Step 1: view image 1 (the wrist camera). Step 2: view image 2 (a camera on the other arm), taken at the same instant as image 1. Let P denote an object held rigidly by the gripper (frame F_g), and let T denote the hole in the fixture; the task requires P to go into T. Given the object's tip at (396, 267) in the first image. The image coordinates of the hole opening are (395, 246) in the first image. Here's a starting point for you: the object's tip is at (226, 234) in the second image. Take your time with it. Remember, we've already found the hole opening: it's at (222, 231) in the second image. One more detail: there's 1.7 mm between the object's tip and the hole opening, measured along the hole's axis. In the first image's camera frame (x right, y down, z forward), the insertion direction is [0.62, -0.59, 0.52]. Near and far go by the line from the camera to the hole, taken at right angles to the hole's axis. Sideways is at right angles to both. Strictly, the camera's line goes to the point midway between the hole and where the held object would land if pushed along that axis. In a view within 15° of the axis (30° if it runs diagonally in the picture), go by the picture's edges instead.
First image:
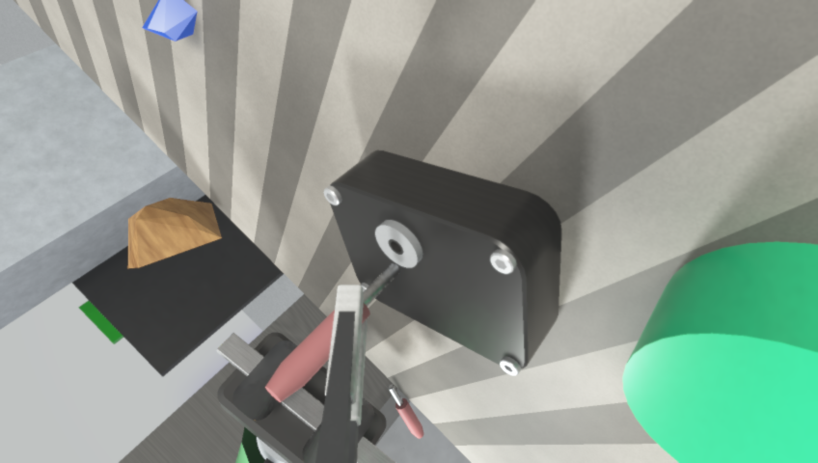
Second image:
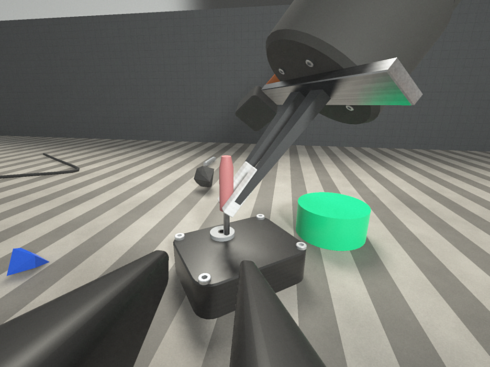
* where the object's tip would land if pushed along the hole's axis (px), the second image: (226, 236)
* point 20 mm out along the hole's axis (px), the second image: (221, 204)
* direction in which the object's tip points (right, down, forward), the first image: [0.61, -0.60, 0.52]
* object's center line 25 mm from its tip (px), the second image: (226, 199)
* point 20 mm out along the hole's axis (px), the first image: (352, 289)
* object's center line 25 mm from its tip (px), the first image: (343, 321)

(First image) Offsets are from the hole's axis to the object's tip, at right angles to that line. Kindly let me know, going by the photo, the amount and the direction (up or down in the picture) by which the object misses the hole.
Down, 5 mm

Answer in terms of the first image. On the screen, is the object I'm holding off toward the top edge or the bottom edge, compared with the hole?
bottom
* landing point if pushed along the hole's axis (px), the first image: (399, 263)
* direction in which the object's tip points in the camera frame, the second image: [-0.02, 0.95, 0.30]

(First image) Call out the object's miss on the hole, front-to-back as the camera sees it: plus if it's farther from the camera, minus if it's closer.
+6 mm

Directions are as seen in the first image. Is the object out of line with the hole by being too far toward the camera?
No
